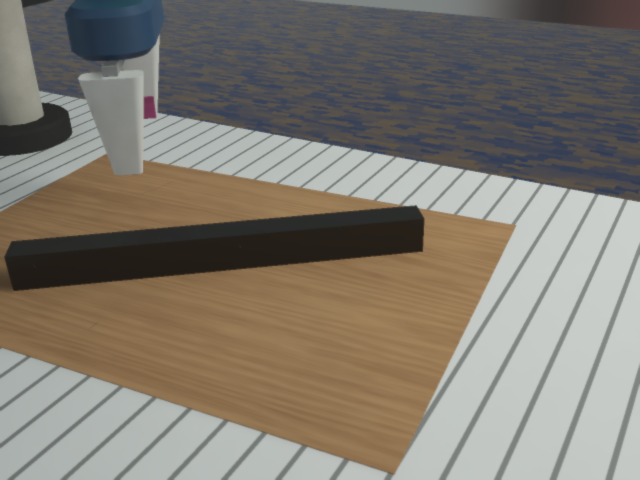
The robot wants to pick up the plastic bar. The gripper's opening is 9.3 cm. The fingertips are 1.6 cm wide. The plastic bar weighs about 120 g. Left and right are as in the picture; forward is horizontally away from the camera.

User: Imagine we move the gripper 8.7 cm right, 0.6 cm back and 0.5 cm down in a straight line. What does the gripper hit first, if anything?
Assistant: Nothing
